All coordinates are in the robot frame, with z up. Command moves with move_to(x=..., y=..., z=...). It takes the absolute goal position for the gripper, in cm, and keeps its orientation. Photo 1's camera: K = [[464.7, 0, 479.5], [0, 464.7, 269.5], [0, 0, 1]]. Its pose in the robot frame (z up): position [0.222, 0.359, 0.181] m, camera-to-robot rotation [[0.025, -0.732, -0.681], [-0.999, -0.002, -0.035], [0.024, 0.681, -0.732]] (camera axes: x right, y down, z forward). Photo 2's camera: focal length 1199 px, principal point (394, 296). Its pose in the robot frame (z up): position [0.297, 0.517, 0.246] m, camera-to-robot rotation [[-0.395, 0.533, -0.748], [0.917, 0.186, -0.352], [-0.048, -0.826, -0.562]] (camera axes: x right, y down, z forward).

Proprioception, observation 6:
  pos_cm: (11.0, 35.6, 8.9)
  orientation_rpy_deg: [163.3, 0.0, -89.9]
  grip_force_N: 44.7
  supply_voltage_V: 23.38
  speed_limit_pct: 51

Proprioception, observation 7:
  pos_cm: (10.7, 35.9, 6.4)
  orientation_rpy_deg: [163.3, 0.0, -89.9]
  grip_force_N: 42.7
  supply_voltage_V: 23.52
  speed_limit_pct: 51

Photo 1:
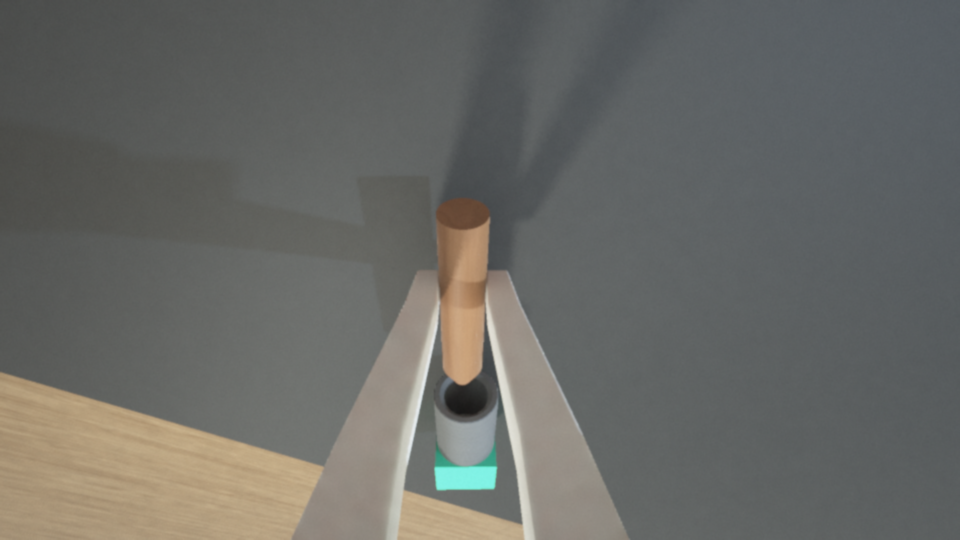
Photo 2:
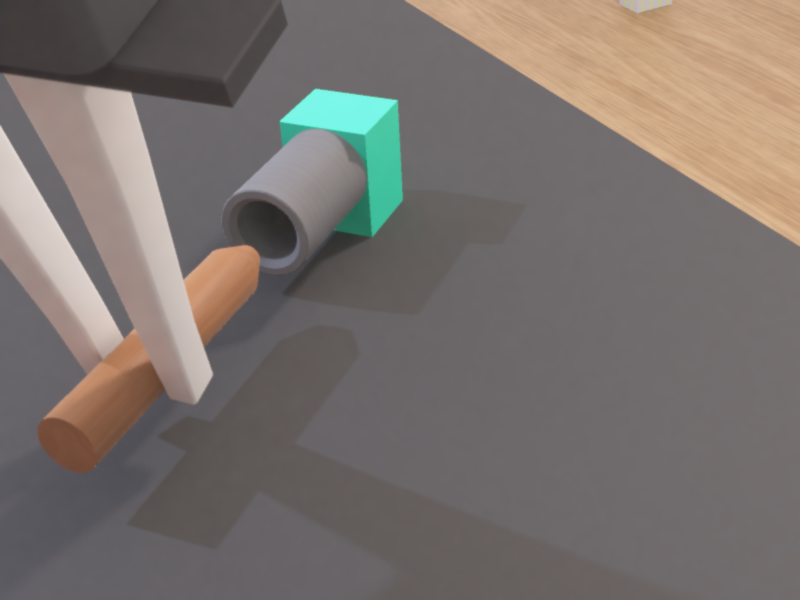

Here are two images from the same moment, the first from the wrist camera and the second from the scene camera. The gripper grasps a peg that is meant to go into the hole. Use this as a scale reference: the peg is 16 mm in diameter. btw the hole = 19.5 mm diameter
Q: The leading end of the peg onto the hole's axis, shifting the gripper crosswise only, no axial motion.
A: move_to(x=10.7, y=35.7, z=6.4)
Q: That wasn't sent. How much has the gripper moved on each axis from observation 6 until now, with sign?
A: (-0.3, 0.3, -2.5)
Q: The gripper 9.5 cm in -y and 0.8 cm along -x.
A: move_to(x=9.9, y=26.4, z=6.4)
